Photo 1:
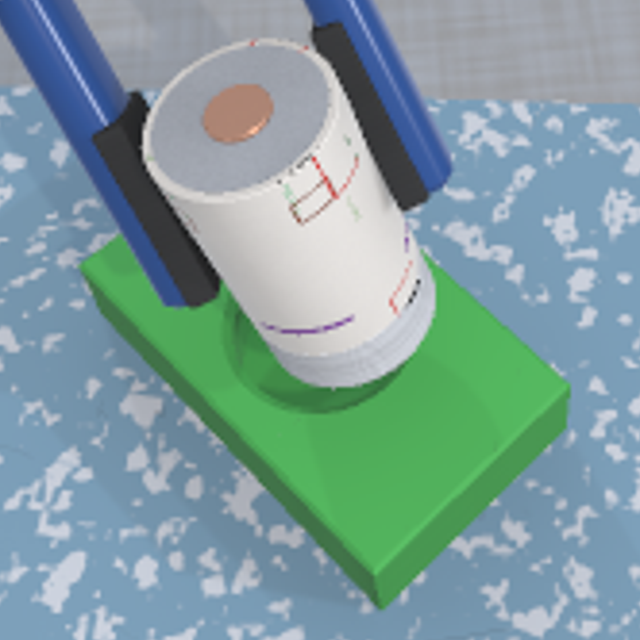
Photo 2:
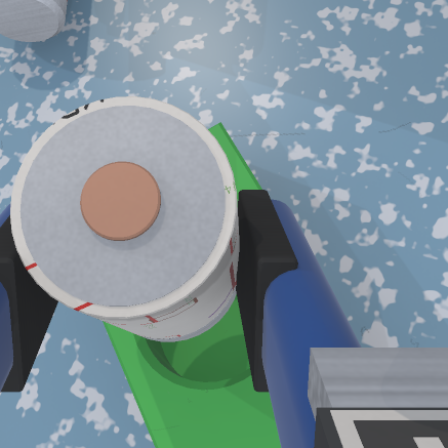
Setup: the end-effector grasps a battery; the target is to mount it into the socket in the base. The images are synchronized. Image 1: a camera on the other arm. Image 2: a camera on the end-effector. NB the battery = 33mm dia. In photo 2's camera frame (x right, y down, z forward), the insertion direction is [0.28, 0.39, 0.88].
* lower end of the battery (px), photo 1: (352, 310)
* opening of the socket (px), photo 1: (320, 321)
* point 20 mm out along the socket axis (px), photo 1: (310, 274)
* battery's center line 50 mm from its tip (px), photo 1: (262, 156)
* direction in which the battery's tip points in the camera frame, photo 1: [0.21, 0.63, 0.74]
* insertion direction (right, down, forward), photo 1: [-0.01, 0.58, 0.81]
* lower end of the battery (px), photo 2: (169, 269)
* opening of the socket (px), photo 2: (206, 306)
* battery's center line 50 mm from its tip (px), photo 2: (133, 219)
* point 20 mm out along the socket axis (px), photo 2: (184, 283)
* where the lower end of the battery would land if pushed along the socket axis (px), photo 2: (184, 284)
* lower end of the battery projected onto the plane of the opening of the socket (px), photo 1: (357, 338)
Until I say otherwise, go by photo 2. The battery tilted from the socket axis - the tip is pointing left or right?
left
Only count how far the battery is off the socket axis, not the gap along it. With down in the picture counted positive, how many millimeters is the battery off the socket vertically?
-6 mm
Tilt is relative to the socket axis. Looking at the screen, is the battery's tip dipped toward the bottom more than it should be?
No
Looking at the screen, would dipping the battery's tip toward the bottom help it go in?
Yes
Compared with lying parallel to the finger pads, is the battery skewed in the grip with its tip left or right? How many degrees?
right, 5°
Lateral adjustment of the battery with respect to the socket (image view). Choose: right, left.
Right
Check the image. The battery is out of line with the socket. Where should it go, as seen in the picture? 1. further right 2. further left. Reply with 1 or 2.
1
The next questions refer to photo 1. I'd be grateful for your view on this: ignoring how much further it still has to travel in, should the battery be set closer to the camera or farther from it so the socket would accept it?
farther
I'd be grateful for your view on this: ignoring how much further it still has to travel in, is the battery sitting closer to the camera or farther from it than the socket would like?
closer
